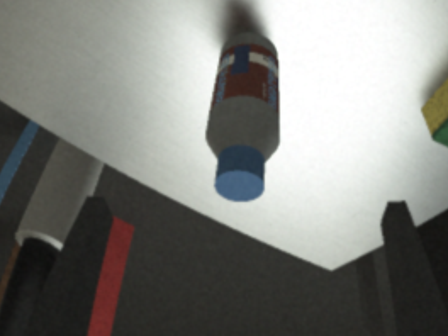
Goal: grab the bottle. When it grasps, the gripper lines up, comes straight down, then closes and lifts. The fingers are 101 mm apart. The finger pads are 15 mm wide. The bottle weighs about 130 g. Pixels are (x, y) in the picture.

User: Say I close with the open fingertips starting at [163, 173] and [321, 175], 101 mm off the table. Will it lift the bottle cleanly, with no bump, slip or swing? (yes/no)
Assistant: no
